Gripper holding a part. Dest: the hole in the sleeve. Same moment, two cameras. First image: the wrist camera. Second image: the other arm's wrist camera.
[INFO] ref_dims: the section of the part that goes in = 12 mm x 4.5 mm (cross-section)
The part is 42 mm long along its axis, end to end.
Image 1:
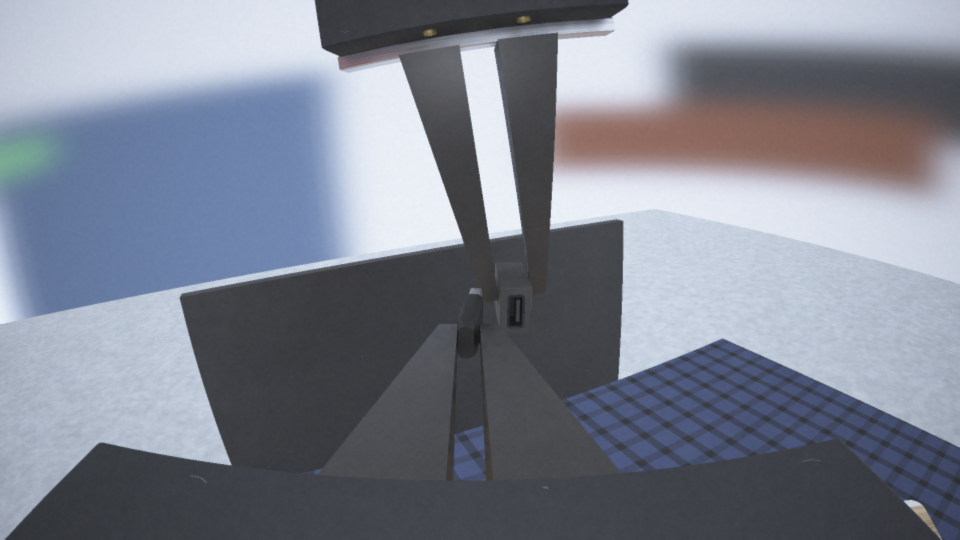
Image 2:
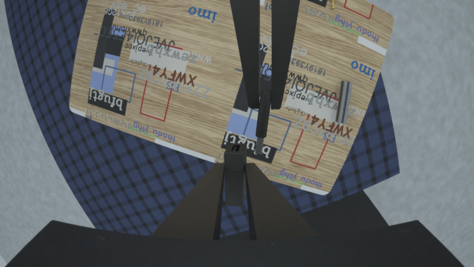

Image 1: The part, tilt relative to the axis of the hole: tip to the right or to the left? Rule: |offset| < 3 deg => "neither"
Right
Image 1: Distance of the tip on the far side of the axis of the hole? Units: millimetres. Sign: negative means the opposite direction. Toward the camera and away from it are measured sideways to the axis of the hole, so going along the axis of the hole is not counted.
-7
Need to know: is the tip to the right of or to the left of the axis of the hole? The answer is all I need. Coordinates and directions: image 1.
Left
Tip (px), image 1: [476, 302]
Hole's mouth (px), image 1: [516, 311]
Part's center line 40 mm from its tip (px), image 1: [466, 341]
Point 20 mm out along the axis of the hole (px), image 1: [520, 329]
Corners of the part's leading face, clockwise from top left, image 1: [470, 287], [481, 288], [481, 315], [470, 315]
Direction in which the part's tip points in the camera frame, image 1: [0.08, -0.27, 0.96]
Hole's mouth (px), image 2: [235, 147]
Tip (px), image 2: [258, 150]
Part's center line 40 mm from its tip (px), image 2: [266, 92]
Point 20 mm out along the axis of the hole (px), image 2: [235, 120]
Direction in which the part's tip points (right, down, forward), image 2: [-0.09, 0.94, 0.32]
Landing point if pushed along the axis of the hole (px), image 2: [258, 151]
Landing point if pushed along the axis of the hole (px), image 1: [476, 301]
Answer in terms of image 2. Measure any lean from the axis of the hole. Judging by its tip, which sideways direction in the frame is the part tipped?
Left
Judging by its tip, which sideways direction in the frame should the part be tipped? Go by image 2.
Right
